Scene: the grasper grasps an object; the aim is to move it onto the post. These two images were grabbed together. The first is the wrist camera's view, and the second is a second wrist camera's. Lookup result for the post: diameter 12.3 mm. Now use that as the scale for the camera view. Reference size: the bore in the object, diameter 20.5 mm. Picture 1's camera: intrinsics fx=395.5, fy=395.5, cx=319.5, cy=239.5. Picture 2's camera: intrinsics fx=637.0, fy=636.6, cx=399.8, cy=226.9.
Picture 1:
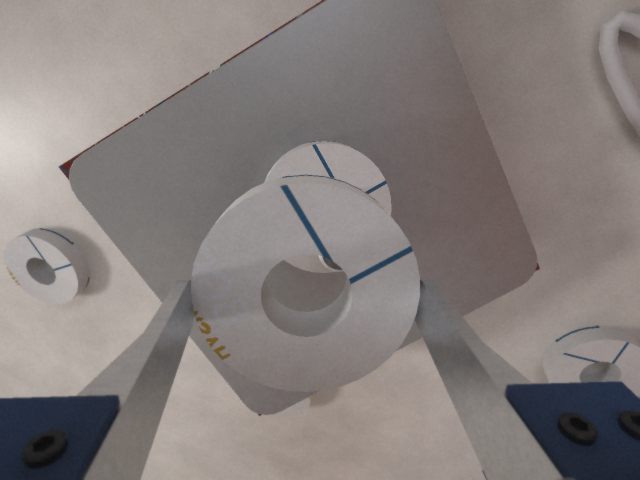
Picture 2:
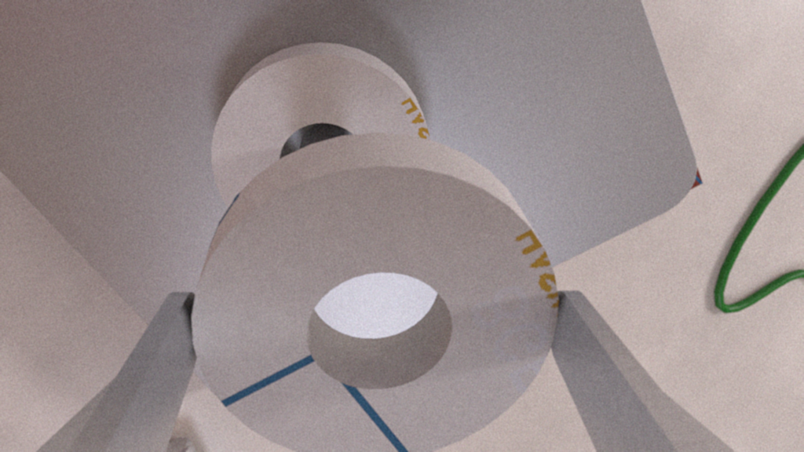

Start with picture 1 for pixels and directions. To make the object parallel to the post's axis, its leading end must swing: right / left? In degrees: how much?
2° left

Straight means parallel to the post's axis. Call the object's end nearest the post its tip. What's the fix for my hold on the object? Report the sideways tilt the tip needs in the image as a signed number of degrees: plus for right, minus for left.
-2°

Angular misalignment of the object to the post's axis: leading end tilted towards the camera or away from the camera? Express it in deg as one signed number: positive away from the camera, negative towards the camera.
1

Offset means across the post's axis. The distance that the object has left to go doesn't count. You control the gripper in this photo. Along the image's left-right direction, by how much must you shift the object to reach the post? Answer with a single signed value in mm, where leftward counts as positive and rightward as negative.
-10.1 mm

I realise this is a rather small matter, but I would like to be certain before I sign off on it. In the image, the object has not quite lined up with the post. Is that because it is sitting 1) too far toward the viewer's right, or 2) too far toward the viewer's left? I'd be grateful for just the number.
2
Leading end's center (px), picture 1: (306, 275)
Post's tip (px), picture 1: (340, 252)
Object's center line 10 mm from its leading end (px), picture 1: (306, 293)
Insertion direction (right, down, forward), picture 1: [-0.08, -0.32, 0.94]
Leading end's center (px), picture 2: (374, 286)
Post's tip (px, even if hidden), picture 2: (314, 266)
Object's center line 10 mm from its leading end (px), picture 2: (379, 325)
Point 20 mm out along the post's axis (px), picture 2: (307, 339)
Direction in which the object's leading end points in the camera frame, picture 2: [-0.11, -0.48, 0.87]
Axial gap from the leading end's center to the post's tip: 10.0 mm
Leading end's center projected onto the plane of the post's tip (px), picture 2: (372, 254)
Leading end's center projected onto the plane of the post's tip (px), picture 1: (304, 260)
